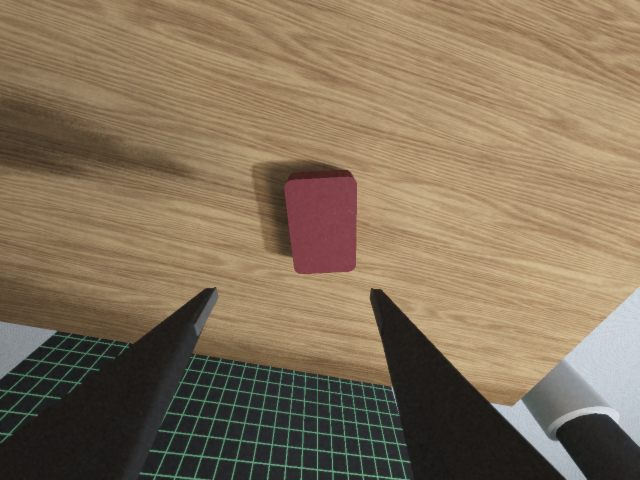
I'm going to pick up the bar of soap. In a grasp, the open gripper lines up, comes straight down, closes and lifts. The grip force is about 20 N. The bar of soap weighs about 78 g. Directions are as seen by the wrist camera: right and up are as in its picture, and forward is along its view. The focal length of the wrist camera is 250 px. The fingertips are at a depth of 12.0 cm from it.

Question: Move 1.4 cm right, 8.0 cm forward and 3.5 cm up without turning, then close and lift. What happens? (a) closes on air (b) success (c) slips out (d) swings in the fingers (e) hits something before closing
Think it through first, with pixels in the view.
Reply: Open fingertips: (276, 226) and (367, 227)
Their height above the table: 1.7 cm
Way in: clear.
The fingers overlap it by 0.6 cm from their tips.
Width at the pads: 5.1 cm
Once gripped, the pads press on it head-on.
Weight: about 78 g
Center of mass: (322, 224), 0.1 cm horizontally from the middle of where it's gripped
The pads can hold that.
Answer: b
